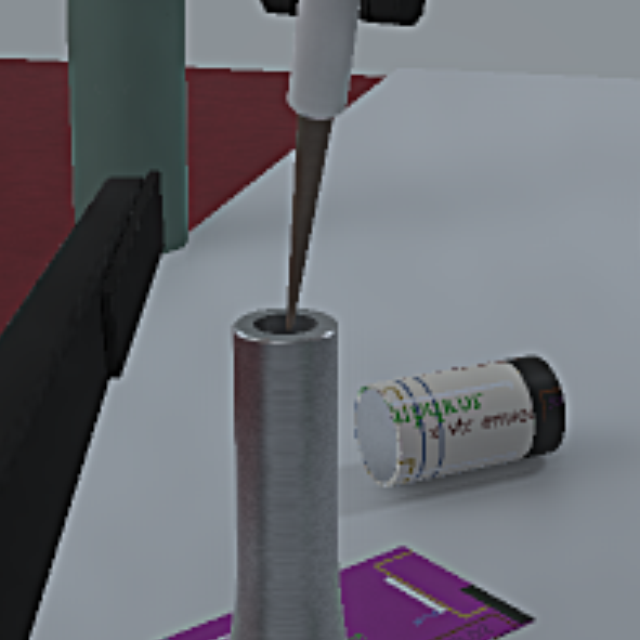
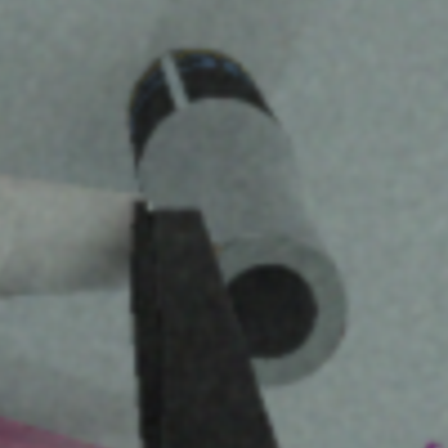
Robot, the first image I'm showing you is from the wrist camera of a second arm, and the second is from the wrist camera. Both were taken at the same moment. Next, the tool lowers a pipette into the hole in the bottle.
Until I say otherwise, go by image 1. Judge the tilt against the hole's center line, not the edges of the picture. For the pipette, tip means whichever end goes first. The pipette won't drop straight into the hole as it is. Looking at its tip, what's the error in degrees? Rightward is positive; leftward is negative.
-6°
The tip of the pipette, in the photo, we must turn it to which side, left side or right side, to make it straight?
right
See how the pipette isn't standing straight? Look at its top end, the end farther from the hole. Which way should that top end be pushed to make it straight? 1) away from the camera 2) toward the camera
1
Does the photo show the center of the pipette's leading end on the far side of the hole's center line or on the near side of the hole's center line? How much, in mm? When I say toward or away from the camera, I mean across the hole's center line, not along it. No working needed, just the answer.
9.5 mm to the near side
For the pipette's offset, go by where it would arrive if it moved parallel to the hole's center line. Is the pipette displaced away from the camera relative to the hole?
No
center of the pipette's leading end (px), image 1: (289, 328)
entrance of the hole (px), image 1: (285, 323)
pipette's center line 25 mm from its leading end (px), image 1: (304, 201)
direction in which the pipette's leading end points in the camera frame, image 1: [-0.14, 0.81, 0.56]
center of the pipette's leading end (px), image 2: (218, 248)
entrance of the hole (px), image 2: (267, 311)
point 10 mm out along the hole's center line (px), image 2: (277, 337)
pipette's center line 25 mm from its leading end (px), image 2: (166, 245)
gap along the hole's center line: 2.5 mm
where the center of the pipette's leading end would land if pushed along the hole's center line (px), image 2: (216, 243)
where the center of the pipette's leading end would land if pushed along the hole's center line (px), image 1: (289, 342)
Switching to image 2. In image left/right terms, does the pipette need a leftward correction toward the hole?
No
